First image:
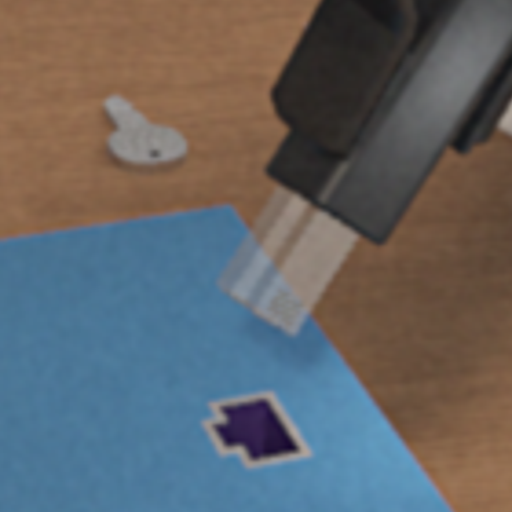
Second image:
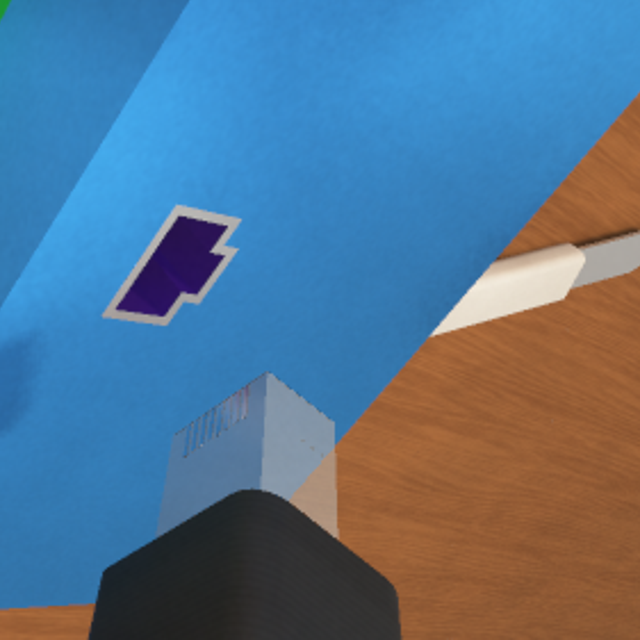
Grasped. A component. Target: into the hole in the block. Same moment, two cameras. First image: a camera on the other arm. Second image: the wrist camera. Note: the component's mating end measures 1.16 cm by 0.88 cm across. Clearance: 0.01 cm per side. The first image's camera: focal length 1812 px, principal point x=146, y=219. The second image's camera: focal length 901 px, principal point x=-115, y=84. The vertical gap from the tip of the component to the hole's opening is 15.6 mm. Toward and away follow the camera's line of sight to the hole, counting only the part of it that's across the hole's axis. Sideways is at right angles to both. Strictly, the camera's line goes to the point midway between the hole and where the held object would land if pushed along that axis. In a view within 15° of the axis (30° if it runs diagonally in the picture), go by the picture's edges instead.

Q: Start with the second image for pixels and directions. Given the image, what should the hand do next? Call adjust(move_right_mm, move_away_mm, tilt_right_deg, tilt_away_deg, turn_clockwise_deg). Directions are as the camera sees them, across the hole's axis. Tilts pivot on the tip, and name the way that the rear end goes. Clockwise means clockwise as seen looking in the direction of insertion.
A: adjust(3.5, -1.9, 29, 30, -5)
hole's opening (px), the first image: x=259, y=429
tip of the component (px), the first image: x=255, y=310
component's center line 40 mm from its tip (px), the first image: x=430, y=40
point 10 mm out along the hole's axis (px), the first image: x=264, y=365
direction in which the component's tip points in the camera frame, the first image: [-0.54, 0.84, 0.05]
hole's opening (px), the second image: x=171, y=268
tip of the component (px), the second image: x=250, y=427
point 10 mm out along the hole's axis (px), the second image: x=234, y=344
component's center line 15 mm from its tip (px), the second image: x=238, y=582
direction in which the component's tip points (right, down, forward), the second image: [0.39, -0.42, 0.82]
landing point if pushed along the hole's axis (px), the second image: x=149, y=298
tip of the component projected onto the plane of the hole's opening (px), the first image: x=248, y=411
